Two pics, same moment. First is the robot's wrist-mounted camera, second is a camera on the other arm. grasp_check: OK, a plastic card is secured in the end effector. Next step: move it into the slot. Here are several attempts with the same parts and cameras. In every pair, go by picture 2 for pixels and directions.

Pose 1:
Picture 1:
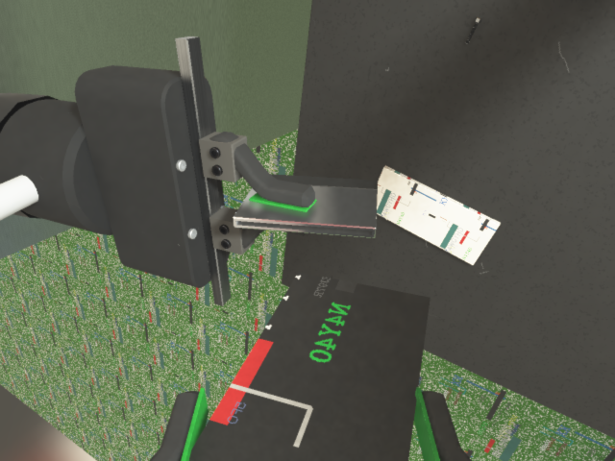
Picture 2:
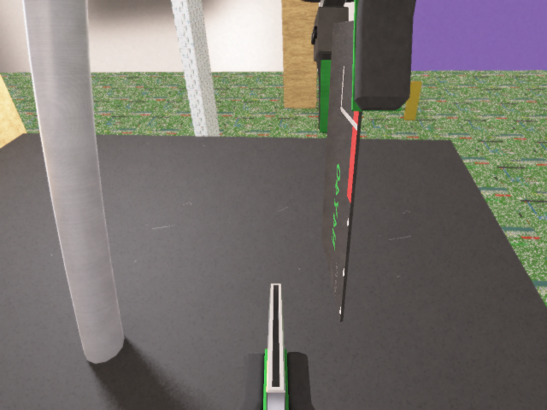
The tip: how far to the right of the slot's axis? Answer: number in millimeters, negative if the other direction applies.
18.5
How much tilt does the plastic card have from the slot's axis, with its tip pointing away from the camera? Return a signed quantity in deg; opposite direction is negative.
9.5
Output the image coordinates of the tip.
(330, 272)
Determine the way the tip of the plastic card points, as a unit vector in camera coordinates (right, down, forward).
[0.00, 0.91, 0.42]

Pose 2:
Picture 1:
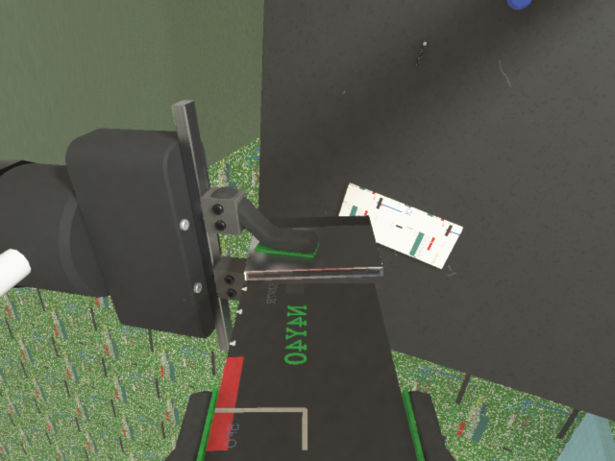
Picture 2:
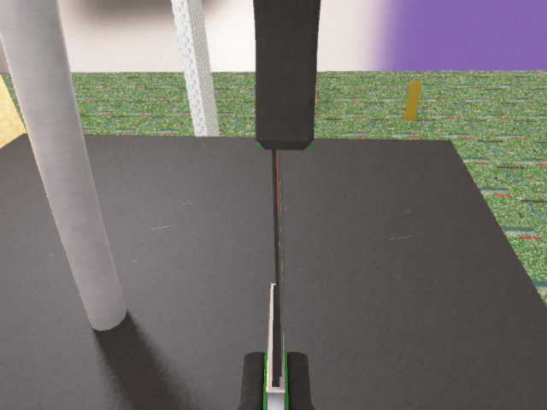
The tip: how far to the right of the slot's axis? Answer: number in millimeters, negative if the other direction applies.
2.0
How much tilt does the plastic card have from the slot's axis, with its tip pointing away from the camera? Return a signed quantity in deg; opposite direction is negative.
-0.3
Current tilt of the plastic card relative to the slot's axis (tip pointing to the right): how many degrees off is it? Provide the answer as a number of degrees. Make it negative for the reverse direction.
1.4
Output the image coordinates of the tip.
(282, 317)
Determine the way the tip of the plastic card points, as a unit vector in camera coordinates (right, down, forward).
[0.02, 0.97, 0.26]

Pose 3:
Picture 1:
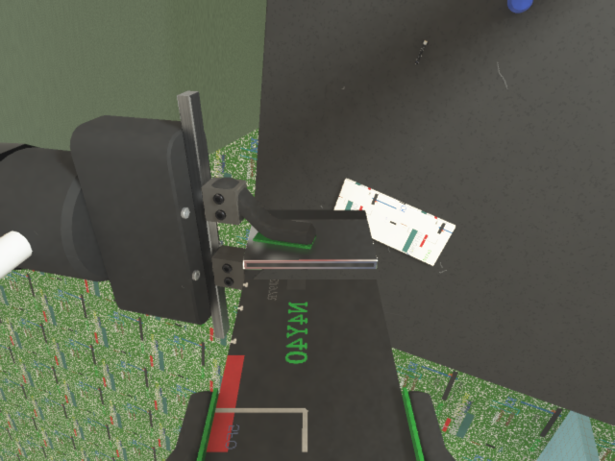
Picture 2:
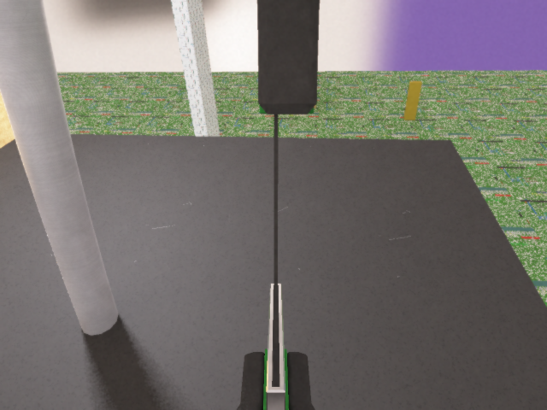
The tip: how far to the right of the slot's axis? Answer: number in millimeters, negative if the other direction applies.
0.0
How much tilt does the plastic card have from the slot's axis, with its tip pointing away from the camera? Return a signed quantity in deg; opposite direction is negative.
0.0
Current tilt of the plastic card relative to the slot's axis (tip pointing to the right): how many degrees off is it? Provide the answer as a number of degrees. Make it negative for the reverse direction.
0.0
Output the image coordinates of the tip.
(275, 295)
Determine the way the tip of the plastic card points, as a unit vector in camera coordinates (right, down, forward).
[0.00, 0.96, 0.26]

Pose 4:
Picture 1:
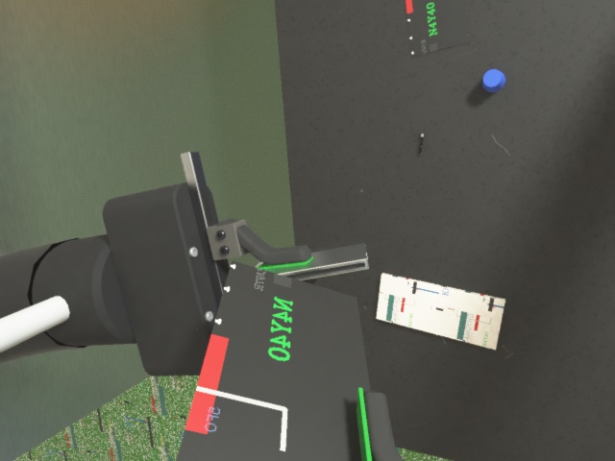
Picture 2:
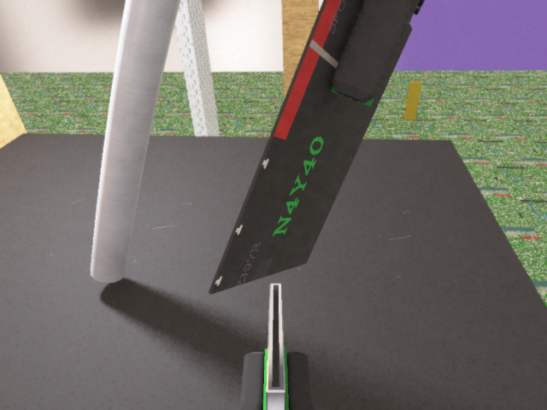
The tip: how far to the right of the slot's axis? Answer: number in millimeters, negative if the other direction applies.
-2.8
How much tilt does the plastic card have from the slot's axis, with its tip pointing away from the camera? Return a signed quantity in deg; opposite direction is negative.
-1.0
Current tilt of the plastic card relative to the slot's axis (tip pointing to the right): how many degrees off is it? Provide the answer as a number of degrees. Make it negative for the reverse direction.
-22.0
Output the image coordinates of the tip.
(266, 275)
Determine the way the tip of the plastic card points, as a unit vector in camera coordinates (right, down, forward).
[-0.37, 0.90, 0.23]

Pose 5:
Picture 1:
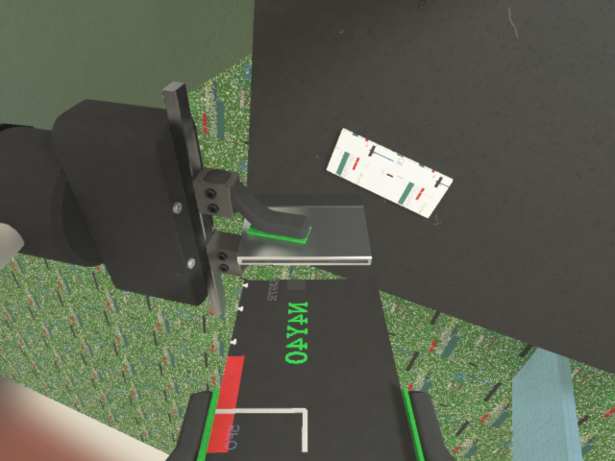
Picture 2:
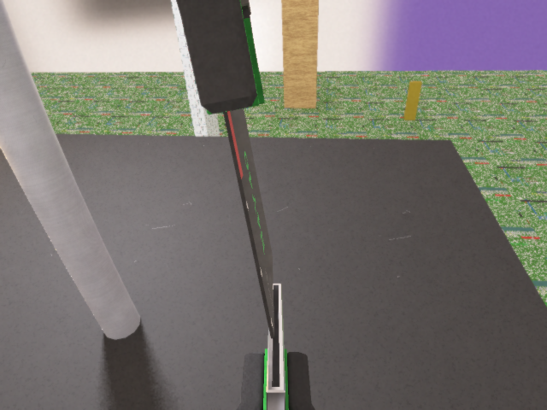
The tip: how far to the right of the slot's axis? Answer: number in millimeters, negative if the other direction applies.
-1.2
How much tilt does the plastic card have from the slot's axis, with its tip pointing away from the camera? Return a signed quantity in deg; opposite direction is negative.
0.4
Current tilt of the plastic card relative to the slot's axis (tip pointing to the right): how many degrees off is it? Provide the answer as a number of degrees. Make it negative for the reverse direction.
10.2
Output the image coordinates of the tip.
(271, 287)
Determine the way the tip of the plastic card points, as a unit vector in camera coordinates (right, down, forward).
[0.18, 0.95, 0.27]
